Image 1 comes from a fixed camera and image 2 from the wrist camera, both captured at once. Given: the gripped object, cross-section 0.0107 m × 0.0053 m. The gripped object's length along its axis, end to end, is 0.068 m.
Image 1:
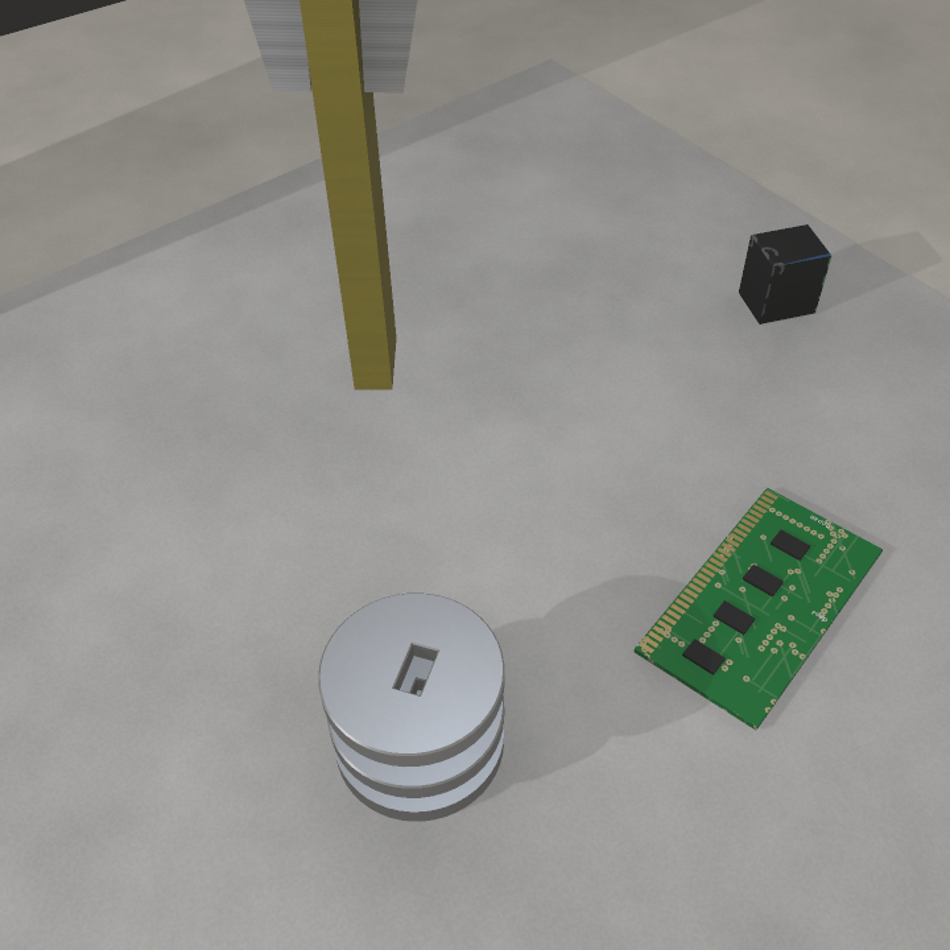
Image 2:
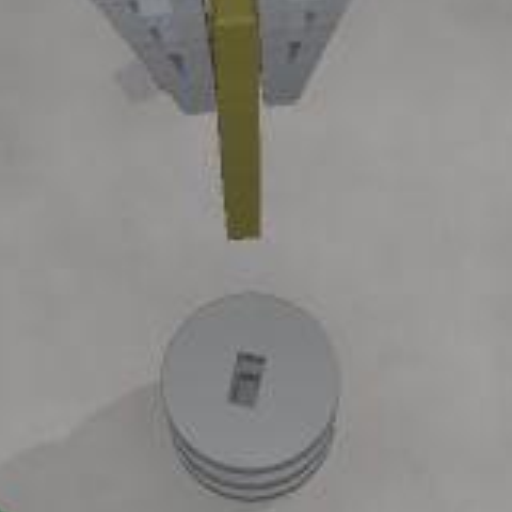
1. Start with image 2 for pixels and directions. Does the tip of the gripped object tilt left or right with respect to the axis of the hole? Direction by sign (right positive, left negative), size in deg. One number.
0

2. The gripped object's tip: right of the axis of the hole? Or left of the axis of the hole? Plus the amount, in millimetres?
0.5 mm right

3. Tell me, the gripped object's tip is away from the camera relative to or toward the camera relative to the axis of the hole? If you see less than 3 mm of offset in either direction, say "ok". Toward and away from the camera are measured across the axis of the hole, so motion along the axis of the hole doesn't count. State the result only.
ok

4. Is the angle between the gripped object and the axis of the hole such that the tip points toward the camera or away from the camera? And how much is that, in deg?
0°

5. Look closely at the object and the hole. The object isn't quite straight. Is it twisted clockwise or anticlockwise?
anticlockwise

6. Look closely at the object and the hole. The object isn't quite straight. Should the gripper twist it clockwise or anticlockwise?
clockwise
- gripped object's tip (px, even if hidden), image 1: [376, 366]
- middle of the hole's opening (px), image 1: [416, 668]
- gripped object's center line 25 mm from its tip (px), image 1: [359, 224]
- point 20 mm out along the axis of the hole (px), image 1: [410, 614]
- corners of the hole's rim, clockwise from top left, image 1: [412, 643], [437, 650], [419, 694], [393, 687]
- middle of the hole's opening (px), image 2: [246, 379]
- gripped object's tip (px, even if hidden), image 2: [241, 209]
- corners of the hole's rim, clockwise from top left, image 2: [238, 352], [264, 357], [253, 406], [227, 401]
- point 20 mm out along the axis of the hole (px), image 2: [244, 350]
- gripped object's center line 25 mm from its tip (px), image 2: [238, 141]
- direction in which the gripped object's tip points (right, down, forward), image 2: [0.02, 0.47, 0.88]
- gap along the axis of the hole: 87.4 mm
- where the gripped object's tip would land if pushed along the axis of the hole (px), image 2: [248, 370]
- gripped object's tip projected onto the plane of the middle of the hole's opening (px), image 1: [412, 676]
